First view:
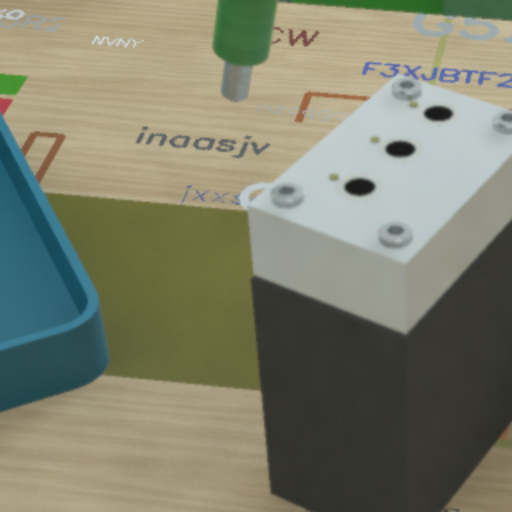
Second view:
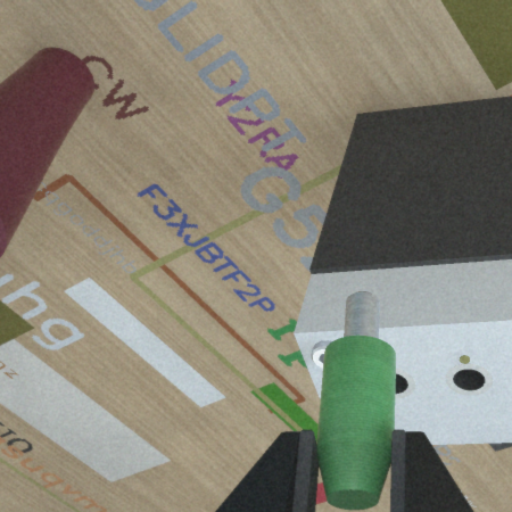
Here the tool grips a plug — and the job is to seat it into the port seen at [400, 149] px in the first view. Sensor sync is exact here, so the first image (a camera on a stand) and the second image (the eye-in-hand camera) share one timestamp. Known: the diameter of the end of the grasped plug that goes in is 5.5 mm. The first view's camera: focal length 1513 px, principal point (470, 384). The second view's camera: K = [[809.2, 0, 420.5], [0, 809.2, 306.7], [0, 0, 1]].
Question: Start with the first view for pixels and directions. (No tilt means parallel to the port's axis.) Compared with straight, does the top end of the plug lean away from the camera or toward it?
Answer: toward
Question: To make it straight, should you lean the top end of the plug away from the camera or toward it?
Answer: away
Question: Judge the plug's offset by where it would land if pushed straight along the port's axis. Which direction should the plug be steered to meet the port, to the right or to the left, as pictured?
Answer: It should be steered to the right.
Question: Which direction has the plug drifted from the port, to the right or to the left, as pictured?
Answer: It has drifted to the left.
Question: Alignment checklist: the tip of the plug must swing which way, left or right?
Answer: right
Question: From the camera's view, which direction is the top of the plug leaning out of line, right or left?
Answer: Right
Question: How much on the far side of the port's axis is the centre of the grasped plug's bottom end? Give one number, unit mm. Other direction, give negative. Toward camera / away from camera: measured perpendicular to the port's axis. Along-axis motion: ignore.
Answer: 7
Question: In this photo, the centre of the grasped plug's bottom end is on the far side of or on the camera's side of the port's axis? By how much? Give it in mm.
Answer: far side, 7 mm
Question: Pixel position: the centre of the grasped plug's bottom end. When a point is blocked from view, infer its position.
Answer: (233, 96)
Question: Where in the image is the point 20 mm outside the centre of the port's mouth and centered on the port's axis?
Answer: (399, 61)
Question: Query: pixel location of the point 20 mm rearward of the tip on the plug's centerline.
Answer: (246, 9)
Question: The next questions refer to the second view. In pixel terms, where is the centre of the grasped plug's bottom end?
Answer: (363, 298)
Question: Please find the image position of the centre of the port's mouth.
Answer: (469, 379)
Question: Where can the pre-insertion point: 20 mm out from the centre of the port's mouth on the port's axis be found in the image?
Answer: (462, 465)
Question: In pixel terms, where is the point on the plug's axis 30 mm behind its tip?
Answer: (354, 469)
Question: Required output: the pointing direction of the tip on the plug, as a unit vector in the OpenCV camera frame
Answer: [0.00, -0.81, 0.59]
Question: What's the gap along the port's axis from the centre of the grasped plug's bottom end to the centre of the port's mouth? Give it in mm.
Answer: 9 mm
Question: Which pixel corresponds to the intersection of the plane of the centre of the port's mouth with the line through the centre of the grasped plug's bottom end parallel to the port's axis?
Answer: (371, 262)
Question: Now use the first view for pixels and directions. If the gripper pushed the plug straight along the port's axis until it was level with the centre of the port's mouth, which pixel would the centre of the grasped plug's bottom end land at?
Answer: (237, 134)
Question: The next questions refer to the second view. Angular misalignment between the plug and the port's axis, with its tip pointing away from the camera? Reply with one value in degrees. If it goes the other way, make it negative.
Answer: -9.9
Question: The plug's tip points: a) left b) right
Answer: a
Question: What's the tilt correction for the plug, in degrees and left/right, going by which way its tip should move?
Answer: 6.6° right
